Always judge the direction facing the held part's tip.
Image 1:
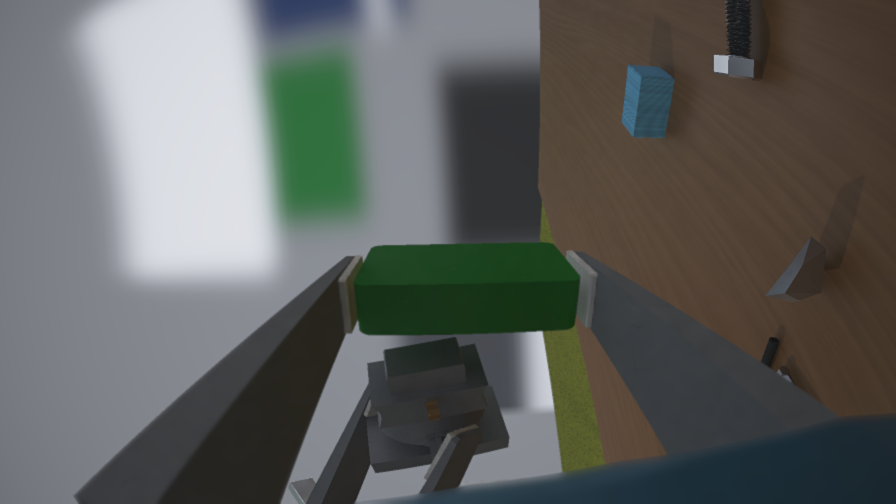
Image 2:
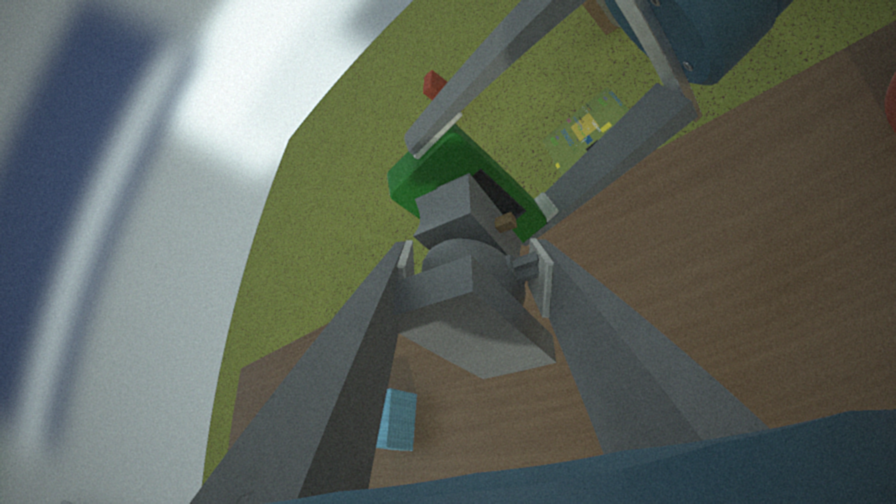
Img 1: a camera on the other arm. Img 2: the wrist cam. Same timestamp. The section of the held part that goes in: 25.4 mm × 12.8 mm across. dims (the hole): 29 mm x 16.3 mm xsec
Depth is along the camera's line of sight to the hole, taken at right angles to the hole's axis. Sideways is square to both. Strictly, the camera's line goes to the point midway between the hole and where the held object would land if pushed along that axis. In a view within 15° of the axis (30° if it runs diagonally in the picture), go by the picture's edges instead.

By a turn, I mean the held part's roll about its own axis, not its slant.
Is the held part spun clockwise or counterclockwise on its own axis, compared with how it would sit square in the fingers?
Clockwise
